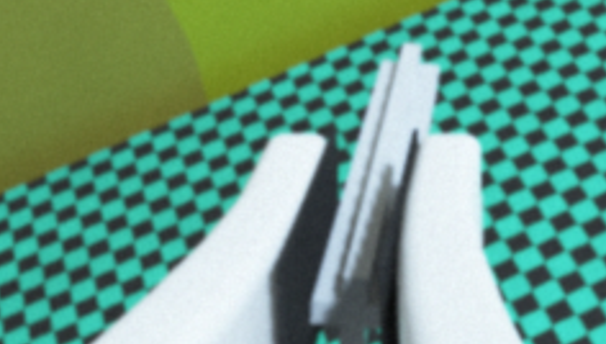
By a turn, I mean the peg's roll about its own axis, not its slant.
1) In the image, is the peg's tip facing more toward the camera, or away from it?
Away
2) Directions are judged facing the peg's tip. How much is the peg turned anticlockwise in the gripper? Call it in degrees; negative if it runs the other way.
6
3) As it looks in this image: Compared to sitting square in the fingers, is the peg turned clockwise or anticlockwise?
Clockwise
